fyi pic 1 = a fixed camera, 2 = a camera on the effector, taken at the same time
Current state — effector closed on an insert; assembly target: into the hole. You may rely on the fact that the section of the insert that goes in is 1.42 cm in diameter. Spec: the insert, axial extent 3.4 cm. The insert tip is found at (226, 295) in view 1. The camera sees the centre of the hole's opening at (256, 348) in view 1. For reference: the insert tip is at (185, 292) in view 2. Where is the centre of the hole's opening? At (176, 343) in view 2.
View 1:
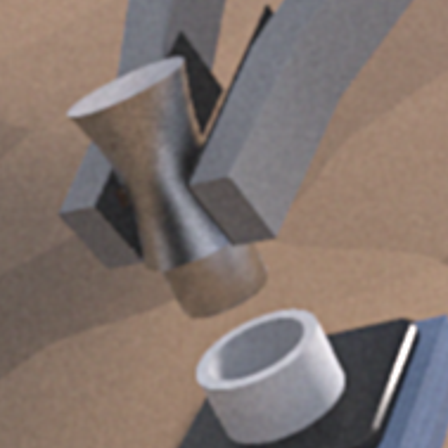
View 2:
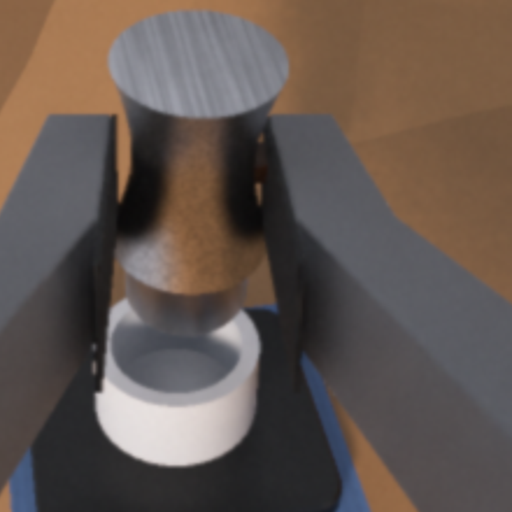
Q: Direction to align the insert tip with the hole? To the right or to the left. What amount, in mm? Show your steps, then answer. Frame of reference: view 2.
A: Leading end at (185, 292), hole at (176, 343)
Gap along the axis ≈ 9.4 mm
Pushed straight in, it lands at (184, 348)
Its miss has a component of 8.5 px to the right
Scale that way ≈ 8.19 px/mm
Offset = 8.5 / 8.19 = 1.0 mm
Answer: Left, 1.0 mm
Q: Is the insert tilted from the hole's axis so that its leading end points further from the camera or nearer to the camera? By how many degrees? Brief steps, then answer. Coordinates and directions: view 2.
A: Leading end at (185, 292)
30 mm back along its center line: (197, 89)
If it were straight, that would be at (188, 76)
The difference has a component of 11.5 px nearer to the camera
At about 5.44 px/mm, that's 11.5 / 5.44 = 2.1 mm
Its tail end leans asin(2.1 / 30) = 4° that way, so its leading end points further from the camera
Answer: Further, 4 deg
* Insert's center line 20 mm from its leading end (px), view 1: (168, 174)
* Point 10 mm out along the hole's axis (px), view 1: (227, 294)
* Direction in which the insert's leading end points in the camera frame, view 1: [0.39, 0.81, 0.45]
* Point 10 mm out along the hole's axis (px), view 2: (176, 283)
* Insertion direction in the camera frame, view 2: [0.00, 0.81, 0.59]
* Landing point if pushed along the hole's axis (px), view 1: (253, 345)
